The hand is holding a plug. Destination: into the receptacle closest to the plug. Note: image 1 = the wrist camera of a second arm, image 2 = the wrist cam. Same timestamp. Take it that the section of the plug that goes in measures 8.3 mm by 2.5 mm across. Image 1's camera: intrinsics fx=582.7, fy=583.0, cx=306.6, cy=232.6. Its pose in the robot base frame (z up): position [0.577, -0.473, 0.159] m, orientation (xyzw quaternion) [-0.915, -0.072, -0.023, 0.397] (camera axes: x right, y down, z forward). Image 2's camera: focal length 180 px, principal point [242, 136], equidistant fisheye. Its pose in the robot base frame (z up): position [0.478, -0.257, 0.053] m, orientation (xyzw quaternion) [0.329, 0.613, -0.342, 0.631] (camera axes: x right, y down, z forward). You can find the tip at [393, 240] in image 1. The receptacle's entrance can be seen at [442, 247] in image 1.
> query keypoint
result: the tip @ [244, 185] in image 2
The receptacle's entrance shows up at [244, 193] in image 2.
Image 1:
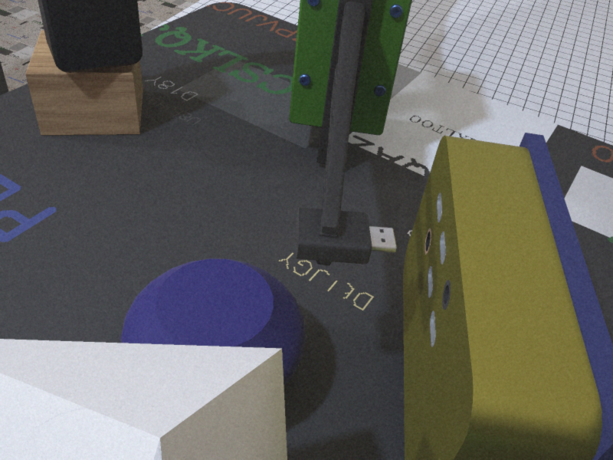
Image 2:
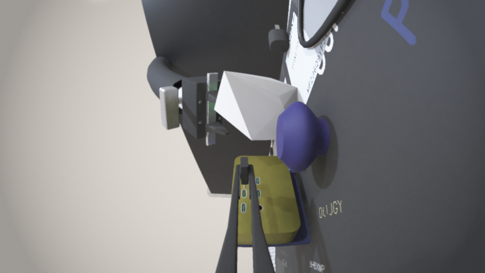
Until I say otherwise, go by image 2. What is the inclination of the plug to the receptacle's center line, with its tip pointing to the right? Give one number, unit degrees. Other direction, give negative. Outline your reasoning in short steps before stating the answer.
Tip at [244, 185]
20 mm back along its center line: [244, 167]
If it were straight, that would be at [244, 169]
The difference has a component of 0.4 px to the left
At about 1.25 px/mm, that's 0.4 / 1.25 = 0.3 mm
Its tail end leans asin(0.3 / 20) = 1° that way, so its tip points to the right
Answer: 1
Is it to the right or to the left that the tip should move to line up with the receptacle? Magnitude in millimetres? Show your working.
Tip at [244, 185], receptacle at [244, 193]
Gap along the axis ≈ 12.5 mm
Pushed straight in, it lands at [245, 194]
Its miss has a component of 1.0 px to the right
Scale that way ≈ 1.09 px/mm
Offset = 1.0 / 1.09 = 0.9 mm
Answer: 0.9 mm left
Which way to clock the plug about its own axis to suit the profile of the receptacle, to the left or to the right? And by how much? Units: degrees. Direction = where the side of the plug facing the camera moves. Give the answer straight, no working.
2 deg left
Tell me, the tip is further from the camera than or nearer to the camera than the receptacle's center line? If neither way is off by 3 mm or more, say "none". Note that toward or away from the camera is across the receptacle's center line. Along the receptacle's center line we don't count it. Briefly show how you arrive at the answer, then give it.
Image 2: tip at [244, 185], receptacle at [244, 193]
Image 1: tip at [393, 240], receptacle at [442, 247]
Let g be the gap along the axis, d the offset away from image 2's camera, and s the offset to the right in image 2
s ≈ 0.9 mm
In image 2 it looks 6.9 mm out along the axis: 0.62 g + 0.78 d = 6.9
In image 1 it looks 12.5 mm out along the axis: 0.98 g - 0.16 d + 0.14 s = 12.5
Solving: g = 12.5 mm, d = -1.1 mm
Answer: none
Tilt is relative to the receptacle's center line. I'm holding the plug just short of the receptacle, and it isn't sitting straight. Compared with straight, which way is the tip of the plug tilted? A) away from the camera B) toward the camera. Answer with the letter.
B
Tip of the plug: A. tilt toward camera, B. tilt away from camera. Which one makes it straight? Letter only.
B
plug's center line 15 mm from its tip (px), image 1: [337, 235]
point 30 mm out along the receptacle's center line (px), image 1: [327, 230]
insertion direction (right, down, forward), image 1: [0.99, 0.15, -0.02]
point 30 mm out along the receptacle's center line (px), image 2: [243, 170]
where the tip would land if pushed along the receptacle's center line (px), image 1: [441, 247]
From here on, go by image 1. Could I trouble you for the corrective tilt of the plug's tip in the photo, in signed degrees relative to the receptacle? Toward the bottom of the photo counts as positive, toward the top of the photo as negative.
+4°
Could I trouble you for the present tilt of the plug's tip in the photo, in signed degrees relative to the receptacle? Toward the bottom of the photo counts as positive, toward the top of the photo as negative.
-4°
